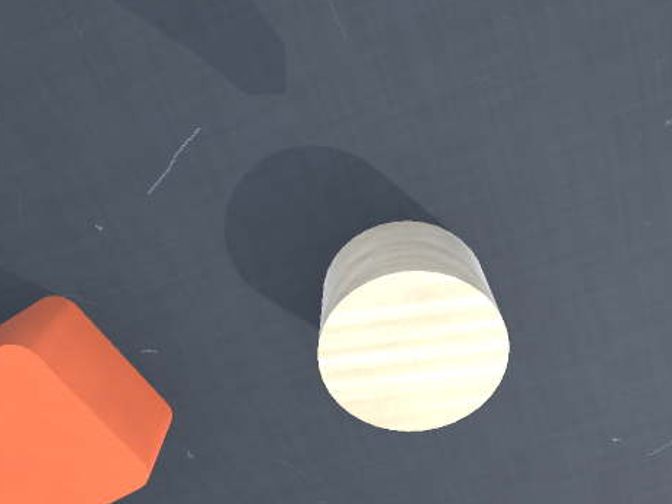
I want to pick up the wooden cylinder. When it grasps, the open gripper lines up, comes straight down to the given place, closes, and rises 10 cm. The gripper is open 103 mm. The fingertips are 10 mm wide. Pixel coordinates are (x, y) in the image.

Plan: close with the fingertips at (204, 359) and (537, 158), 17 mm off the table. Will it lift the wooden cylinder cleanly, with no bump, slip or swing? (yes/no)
no
